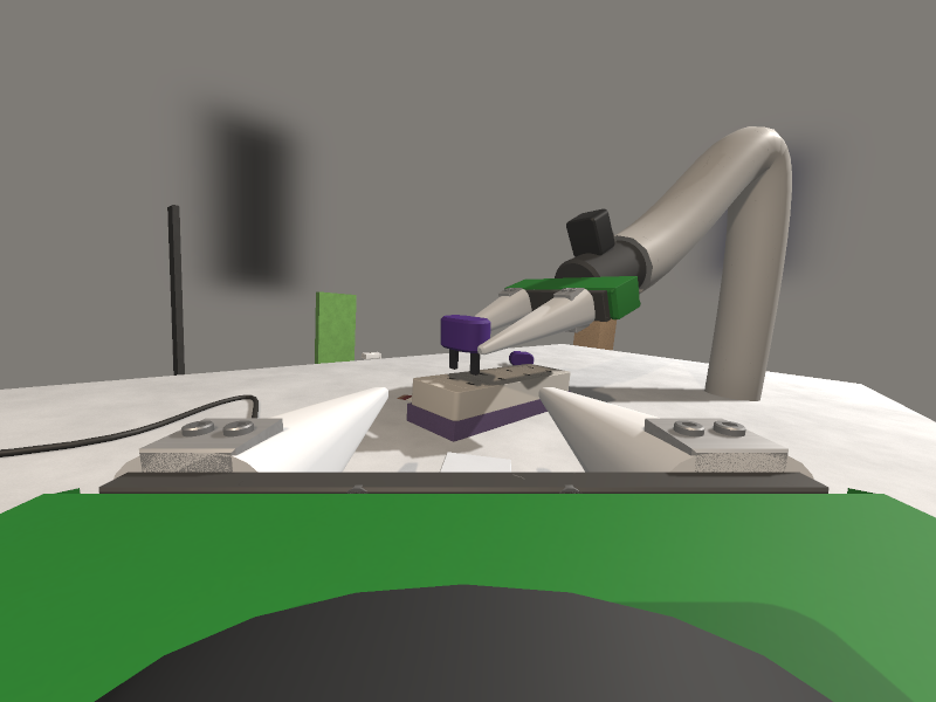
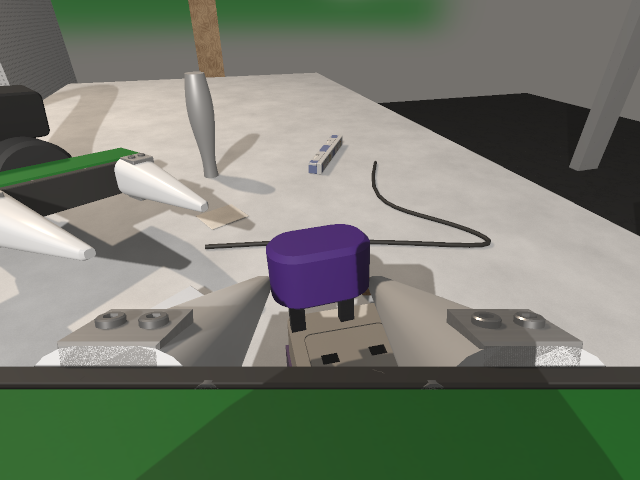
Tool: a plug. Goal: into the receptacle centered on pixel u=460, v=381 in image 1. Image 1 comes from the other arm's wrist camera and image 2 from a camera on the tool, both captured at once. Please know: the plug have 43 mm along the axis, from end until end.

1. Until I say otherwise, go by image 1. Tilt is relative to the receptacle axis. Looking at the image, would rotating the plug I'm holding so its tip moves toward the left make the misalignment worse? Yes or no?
No
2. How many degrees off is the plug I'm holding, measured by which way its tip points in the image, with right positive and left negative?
3°
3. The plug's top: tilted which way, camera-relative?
Toward the camera.
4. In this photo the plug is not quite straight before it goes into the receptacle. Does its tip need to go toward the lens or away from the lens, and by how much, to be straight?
Toward the lens, 5°
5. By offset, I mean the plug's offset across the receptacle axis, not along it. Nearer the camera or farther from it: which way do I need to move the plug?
Farther from it.
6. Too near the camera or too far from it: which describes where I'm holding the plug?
Too near the camera.
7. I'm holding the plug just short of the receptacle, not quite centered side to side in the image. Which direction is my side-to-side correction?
Leftward.
